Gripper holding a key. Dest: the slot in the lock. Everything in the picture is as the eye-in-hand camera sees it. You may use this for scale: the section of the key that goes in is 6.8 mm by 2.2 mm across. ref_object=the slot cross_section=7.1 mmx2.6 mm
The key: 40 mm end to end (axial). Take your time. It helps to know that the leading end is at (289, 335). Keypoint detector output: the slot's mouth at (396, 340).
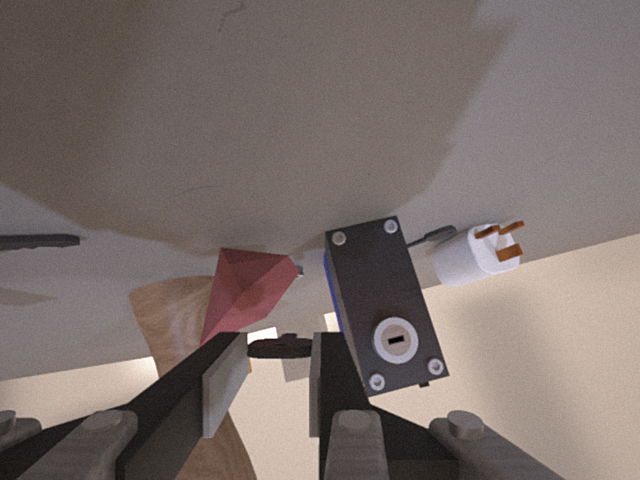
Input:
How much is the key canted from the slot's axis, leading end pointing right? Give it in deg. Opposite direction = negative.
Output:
-1
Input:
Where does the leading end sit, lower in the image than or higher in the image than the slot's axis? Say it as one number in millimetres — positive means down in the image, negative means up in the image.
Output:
-2
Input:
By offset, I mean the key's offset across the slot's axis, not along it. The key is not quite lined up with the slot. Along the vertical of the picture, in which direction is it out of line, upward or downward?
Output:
Upward
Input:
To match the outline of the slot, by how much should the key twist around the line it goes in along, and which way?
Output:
Anticlockwise, 13°.
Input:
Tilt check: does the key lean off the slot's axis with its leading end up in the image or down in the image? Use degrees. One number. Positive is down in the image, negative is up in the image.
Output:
-7
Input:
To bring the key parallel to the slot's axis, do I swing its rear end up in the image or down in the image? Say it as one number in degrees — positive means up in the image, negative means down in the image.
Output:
7
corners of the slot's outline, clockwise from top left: (387, 338), (403, 334), (405, 341), (388, 345)
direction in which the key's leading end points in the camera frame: [-0.02, 0.18, 0.98]
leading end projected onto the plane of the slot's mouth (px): (290, 335)
